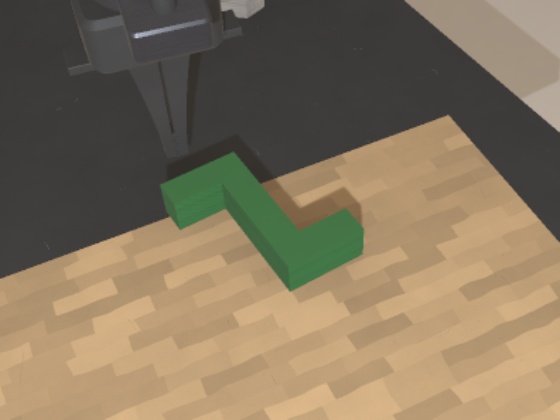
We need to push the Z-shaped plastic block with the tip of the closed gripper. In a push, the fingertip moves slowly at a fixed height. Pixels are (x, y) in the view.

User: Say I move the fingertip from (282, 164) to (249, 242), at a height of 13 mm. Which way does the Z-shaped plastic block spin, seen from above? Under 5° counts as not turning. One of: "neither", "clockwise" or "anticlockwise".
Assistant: anticlockwise
